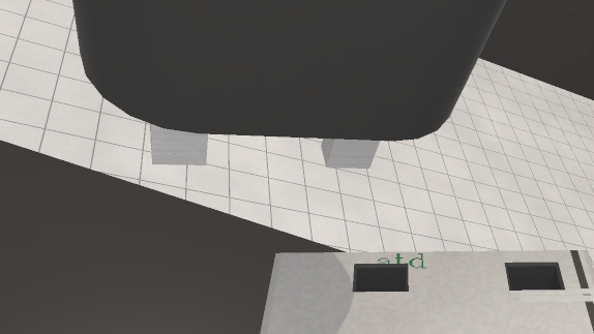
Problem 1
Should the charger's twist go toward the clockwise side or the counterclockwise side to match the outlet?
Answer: clockwise
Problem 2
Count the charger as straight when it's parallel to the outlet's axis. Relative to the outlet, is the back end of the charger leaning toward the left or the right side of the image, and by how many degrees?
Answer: Toward the right side, 17 degrees
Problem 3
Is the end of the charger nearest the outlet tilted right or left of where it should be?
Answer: left
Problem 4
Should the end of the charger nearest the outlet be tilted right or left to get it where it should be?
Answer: right
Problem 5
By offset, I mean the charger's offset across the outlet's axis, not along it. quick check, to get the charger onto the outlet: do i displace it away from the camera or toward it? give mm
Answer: toward the camera, 9.9 mm
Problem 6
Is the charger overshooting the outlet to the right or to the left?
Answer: left
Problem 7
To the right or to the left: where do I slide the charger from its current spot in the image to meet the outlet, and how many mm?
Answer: To the right, 25.4 mm
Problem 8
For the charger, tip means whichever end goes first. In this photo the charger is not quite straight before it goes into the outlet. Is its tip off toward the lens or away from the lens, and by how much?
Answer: Away from the lens, 12°
